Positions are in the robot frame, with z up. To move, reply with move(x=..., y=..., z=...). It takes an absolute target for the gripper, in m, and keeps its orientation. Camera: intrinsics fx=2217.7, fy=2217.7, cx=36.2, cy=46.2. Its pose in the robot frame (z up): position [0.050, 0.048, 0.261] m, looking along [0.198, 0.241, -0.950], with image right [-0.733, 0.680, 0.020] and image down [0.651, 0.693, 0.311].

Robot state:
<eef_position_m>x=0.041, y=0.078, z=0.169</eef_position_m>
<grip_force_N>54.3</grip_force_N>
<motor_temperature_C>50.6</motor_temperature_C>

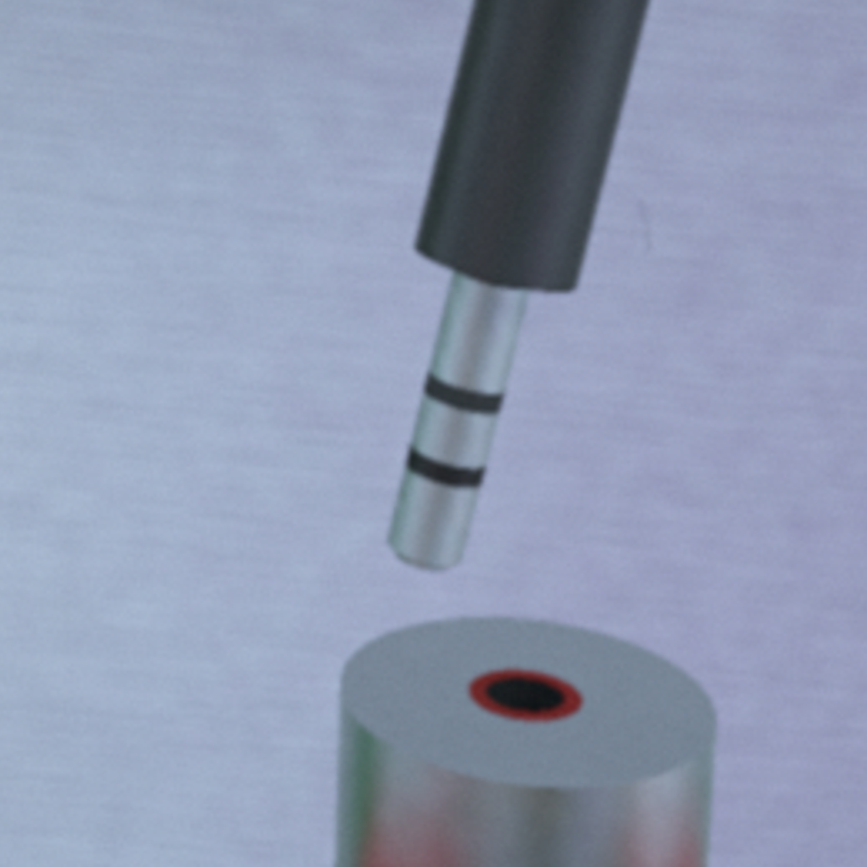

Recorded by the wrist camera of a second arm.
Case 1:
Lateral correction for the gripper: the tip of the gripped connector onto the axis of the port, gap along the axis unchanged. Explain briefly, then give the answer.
Now at x=0.041, y=0.078, z=0.169
Move by x=-0.004, y=0.005, z=-0.005
x: 0.041 - 0.004 = 0.037
y: 0.078 + 0.005 = 0.083
z: 0.169 - 0.005 = 0.164
So: move(x=0.037, y=0.083, z=0.164)
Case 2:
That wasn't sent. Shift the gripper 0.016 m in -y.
move(x=0.041, y=0.062, z=0.169)
